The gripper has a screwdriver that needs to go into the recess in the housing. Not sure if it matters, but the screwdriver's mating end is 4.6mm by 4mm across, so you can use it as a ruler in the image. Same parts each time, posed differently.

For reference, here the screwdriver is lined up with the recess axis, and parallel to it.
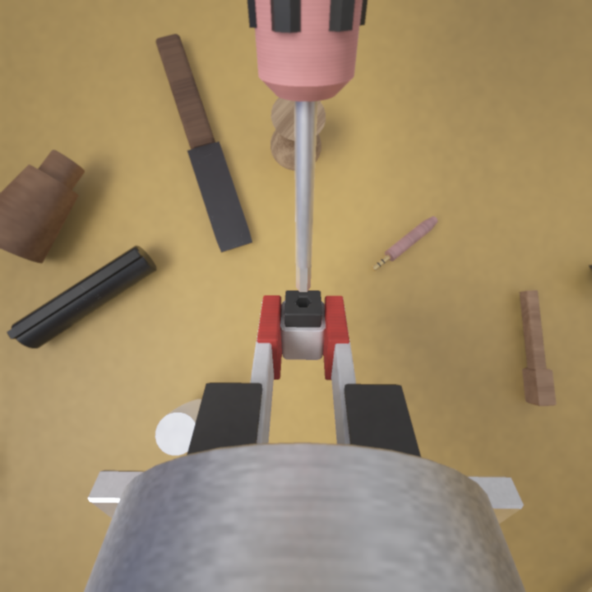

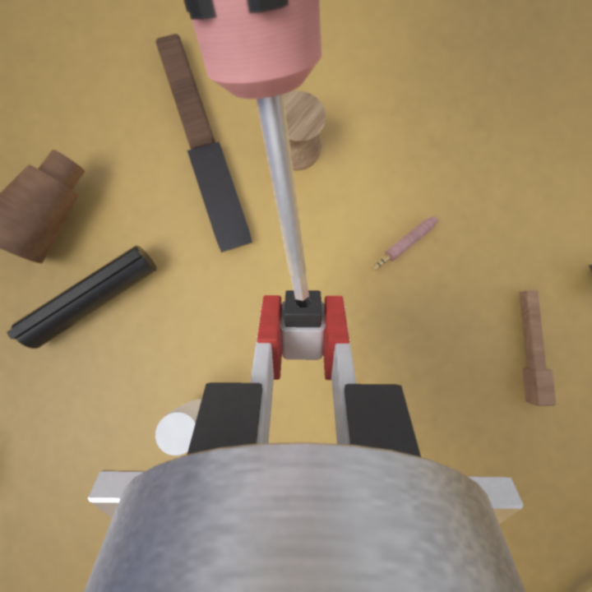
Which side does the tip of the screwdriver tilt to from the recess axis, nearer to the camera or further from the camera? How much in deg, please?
4 deg further

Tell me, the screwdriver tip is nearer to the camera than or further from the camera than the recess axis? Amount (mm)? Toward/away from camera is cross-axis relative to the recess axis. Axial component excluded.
7 mm nearer

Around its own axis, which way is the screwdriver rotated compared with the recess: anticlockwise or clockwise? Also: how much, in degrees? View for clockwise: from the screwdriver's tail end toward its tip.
20 deg clockwise

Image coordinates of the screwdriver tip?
(301, 295)

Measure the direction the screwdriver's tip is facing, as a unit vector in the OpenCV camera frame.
[0.12, 0.64, 0.76]

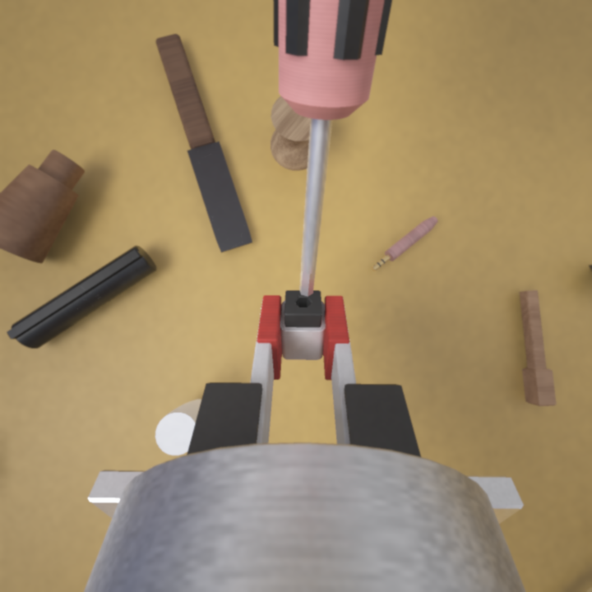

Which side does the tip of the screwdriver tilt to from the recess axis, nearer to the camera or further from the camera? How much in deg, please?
0 deg

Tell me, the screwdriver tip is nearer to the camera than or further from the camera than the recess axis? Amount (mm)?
2 mm further

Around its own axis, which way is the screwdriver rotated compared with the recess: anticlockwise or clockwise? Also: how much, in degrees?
19 deg clockwise

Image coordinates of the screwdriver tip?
(306, 291)

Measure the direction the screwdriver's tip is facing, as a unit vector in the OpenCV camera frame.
[-0.04, 0.69, 0.72]
